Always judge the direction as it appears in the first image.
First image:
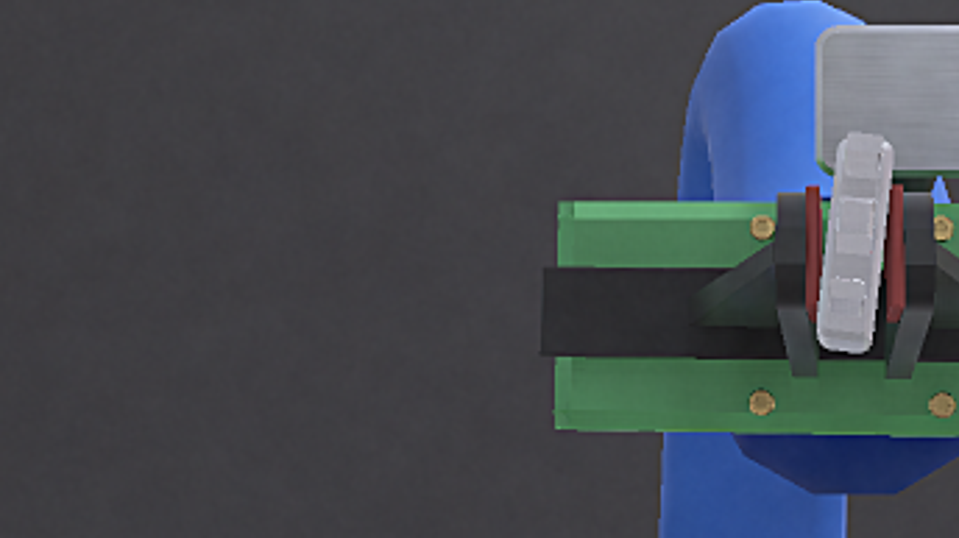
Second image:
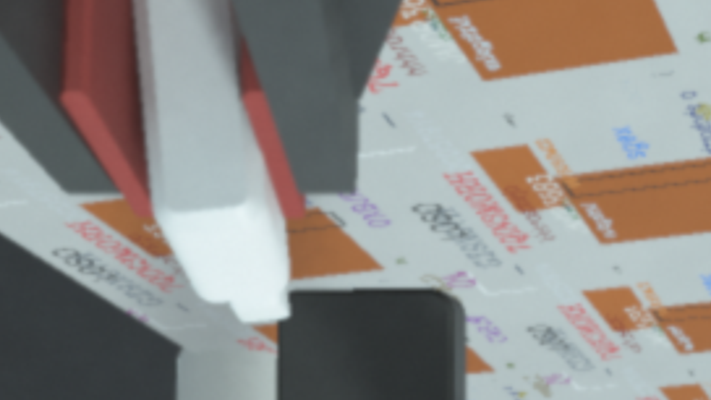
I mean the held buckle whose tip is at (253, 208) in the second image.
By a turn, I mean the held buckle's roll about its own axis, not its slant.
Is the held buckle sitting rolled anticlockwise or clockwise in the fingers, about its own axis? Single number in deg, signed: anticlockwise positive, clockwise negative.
-7
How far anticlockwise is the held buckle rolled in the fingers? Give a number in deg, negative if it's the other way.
-7
